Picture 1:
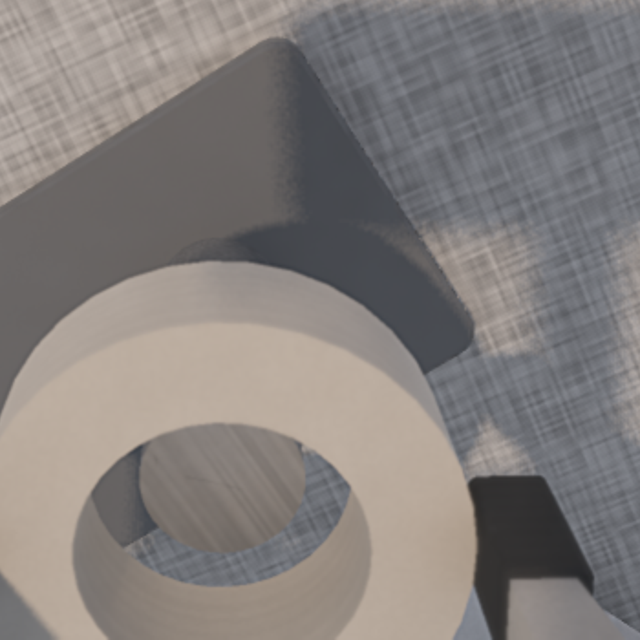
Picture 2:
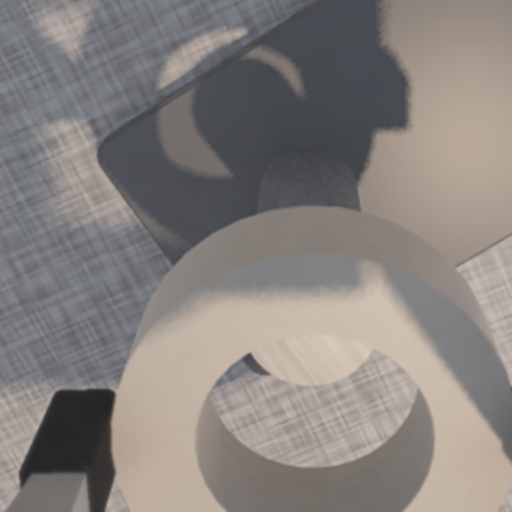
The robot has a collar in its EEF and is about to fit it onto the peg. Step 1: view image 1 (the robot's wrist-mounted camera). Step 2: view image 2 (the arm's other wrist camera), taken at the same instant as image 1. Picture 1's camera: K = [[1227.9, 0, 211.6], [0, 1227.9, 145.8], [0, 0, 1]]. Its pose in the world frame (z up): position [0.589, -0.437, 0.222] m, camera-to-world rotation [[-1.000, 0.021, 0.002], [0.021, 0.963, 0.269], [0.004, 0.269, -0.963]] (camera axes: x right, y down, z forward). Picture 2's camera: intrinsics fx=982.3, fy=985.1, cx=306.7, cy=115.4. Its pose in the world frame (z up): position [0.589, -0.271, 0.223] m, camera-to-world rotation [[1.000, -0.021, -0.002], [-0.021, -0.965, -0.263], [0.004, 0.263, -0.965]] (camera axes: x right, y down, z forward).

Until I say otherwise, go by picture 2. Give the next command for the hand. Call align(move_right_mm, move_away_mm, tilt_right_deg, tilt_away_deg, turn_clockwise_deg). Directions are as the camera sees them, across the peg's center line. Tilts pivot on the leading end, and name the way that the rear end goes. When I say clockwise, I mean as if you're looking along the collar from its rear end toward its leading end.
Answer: align(-0.3, -5.3, 0, 0, 0)

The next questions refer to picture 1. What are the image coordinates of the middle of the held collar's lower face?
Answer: (220, 471)

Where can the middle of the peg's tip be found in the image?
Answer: (222, 480)

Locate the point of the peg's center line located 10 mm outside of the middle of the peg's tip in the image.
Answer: (223, 521)

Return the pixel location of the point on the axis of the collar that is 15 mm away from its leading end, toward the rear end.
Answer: (221, 537)

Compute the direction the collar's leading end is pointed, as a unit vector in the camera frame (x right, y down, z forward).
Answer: [0.00, -0.27, 0.96]

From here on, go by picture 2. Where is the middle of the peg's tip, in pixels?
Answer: (311, 325)

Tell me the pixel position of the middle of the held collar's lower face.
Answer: (313, 375)

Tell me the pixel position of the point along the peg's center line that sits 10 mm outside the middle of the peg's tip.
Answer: (311, 354)

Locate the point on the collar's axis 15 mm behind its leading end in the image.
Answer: (314, 427)

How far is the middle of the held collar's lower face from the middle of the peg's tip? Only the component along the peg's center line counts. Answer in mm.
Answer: 7 mm

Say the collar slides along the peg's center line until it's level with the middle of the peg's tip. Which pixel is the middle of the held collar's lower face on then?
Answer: (313, 353)

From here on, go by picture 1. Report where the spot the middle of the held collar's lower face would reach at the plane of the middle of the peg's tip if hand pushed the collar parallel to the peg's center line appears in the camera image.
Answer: (220, 445)
